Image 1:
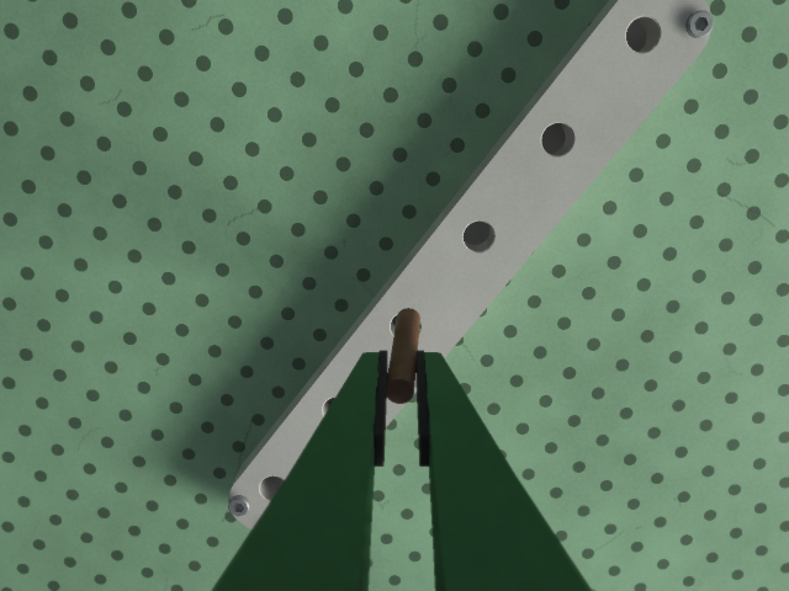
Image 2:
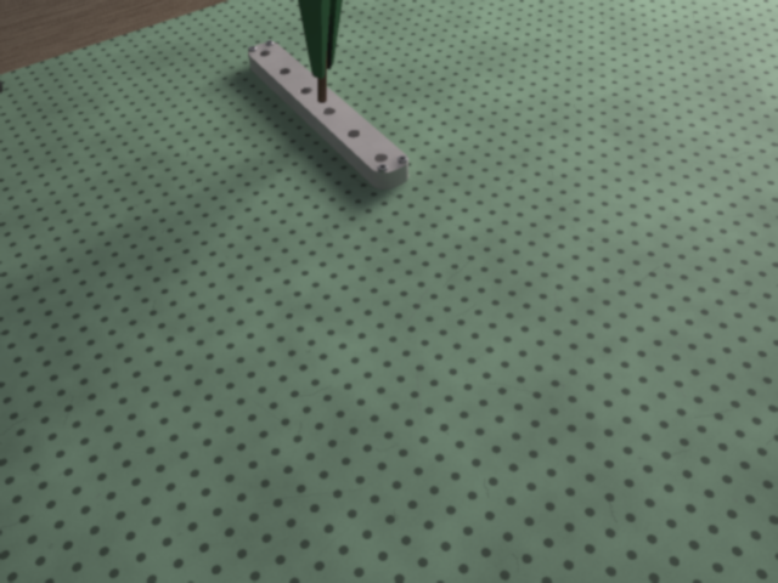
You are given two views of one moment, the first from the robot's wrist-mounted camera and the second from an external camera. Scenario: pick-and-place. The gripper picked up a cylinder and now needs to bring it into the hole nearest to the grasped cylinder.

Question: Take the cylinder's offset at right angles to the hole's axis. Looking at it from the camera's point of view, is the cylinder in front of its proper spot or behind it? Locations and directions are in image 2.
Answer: behind

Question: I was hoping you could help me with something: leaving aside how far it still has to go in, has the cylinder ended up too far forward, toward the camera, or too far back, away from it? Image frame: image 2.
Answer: back

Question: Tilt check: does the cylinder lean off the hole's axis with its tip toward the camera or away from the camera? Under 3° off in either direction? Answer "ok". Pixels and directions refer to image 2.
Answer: away

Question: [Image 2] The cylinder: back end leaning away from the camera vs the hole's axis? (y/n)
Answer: no
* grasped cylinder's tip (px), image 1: (408, 318)
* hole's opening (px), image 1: (405, 326)
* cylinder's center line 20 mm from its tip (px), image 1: (404, 351)
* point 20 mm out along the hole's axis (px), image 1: (405, 349)
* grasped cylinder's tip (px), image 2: (321, 100)
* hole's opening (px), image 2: (328, 111)
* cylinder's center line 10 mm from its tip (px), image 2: (321, 88)
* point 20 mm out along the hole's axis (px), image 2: (325, 86)
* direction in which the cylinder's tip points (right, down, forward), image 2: [-0.07, 0.62, 0.78]
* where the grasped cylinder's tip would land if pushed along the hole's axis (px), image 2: (323, 109)
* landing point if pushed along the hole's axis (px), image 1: (408, 311)

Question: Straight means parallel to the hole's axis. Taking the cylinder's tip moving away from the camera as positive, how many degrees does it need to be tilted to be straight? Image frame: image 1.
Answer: 8°

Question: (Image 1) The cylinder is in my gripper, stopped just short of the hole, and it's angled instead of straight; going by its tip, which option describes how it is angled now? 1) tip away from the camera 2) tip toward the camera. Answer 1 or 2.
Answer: 2
